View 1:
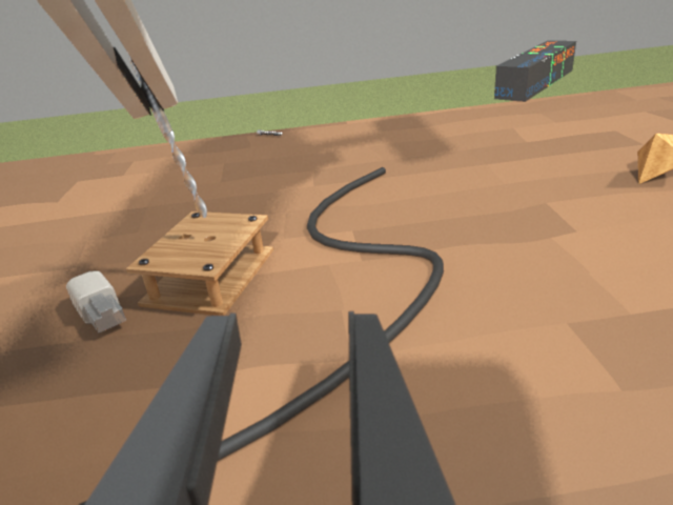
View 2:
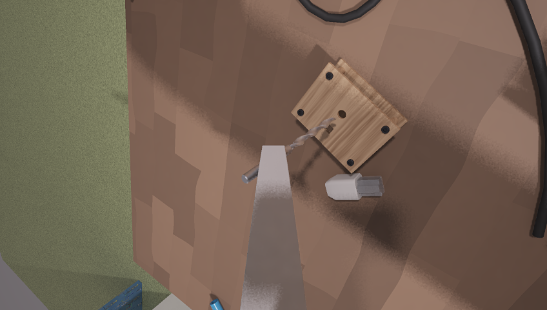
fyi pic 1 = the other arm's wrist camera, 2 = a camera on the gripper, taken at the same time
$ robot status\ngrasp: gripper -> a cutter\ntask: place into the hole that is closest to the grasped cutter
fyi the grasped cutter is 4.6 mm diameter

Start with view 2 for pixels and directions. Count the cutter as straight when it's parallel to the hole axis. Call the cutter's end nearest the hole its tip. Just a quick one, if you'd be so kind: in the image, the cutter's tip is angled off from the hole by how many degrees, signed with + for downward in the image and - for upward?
-10°
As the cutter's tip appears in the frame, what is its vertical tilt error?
Tip tilted up
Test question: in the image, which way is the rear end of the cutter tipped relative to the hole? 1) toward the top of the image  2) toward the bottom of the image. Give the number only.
2
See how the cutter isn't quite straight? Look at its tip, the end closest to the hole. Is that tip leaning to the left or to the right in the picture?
Right
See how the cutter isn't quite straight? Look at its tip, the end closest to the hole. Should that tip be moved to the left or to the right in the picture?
Left
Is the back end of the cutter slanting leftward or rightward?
It slants leftward.
